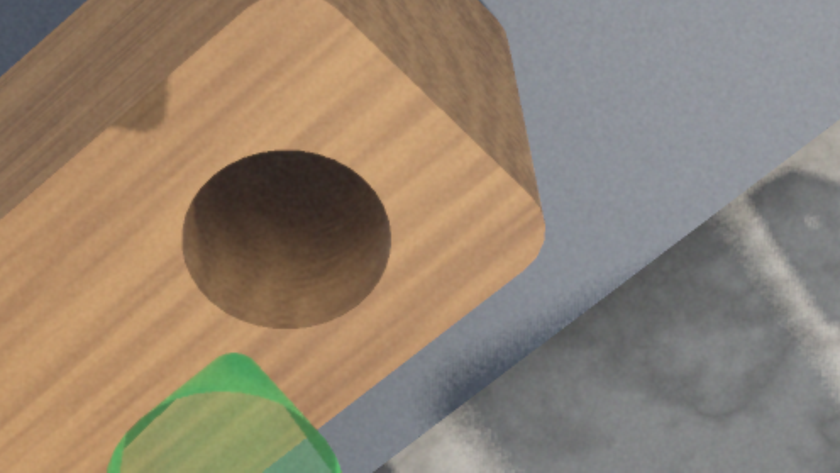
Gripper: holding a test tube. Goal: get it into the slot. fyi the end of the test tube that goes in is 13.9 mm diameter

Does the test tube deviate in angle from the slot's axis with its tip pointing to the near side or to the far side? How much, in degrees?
Far side, 3.0°

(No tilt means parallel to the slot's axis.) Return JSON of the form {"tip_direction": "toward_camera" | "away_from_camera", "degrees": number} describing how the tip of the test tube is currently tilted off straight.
{"tip_direction": "away_from_camera", "degrees": 3.0}

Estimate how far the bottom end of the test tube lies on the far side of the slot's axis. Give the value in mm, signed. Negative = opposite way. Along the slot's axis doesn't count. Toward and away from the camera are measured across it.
-2

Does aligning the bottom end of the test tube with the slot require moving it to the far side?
Yes

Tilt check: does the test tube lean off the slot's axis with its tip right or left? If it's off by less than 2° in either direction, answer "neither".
neither

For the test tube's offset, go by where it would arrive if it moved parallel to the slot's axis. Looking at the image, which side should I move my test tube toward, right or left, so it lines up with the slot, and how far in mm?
Right, 3 mm

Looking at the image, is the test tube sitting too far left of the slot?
Yes

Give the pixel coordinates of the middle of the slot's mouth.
(286, 241)

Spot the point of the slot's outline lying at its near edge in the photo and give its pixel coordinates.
(289, 149)

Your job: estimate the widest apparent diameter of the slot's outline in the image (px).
209 px

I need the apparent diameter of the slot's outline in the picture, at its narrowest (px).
178 px

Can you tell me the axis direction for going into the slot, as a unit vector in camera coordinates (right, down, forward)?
[-0.01, -0.42, 0.91]

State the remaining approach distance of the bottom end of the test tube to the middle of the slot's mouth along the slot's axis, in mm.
19 mm

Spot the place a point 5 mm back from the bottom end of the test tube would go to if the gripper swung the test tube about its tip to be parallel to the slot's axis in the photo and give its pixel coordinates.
(231, 424)

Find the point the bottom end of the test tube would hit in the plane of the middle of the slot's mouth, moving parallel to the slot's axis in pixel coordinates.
(241, 215)
